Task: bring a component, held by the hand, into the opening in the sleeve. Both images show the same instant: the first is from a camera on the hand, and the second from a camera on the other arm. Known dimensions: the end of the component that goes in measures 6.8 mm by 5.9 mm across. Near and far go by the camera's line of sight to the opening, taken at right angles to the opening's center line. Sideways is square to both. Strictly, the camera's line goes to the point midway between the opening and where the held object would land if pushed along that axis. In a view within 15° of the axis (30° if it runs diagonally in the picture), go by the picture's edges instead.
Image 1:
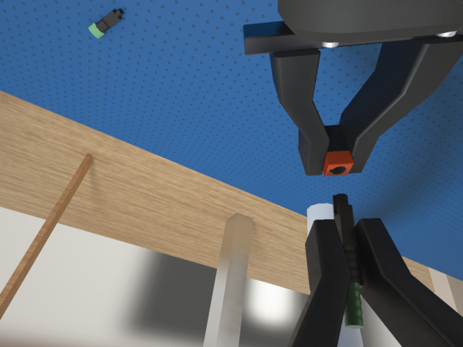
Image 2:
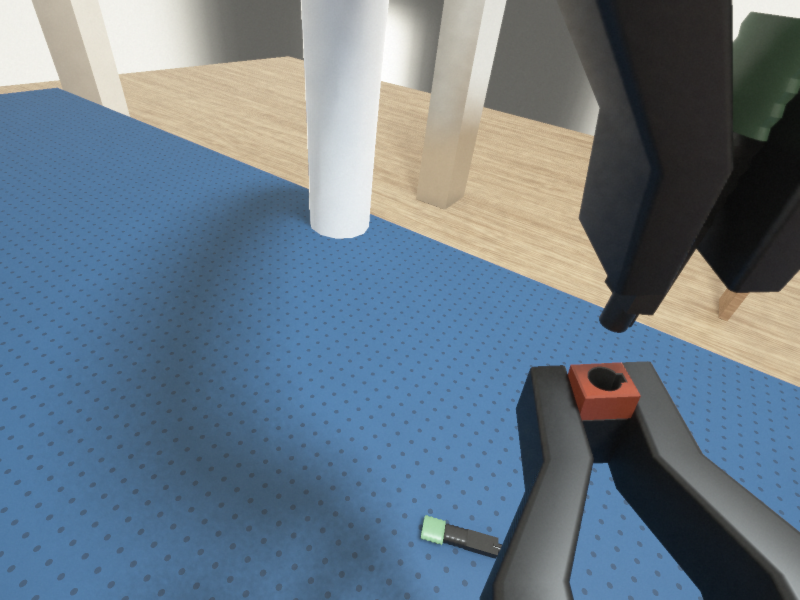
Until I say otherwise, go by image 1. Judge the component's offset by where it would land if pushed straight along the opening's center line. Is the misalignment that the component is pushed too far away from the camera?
Yes
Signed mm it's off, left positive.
2.5 mm
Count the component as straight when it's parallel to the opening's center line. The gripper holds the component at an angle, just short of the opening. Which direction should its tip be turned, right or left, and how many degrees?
Left, 9 degrees
